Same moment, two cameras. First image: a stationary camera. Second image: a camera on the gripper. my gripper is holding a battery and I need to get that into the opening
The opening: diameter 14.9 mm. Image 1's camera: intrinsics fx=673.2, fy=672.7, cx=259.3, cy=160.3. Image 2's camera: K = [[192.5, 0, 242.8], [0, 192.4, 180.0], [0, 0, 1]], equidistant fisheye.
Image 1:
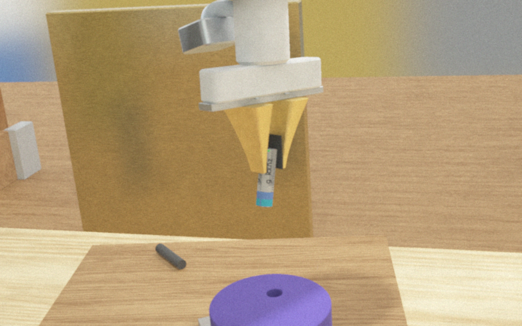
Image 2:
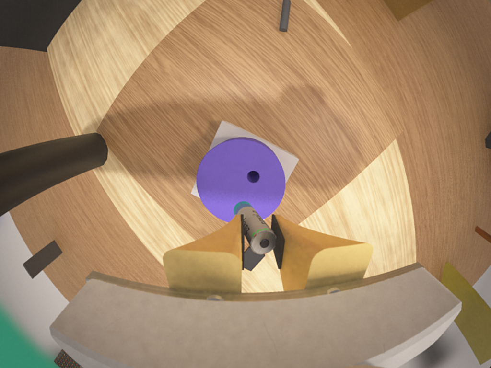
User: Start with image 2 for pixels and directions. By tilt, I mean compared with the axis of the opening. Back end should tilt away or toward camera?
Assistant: away
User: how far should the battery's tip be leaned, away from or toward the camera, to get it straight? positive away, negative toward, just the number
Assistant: -8°
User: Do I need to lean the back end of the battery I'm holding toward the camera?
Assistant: No.
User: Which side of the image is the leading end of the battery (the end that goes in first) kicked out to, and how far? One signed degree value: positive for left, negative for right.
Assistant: 16°
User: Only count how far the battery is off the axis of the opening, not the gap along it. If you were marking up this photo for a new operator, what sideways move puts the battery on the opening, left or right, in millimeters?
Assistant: Right, 4.8 mm
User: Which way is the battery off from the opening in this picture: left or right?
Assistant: left
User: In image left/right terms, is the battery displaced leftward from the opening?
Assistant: Yes
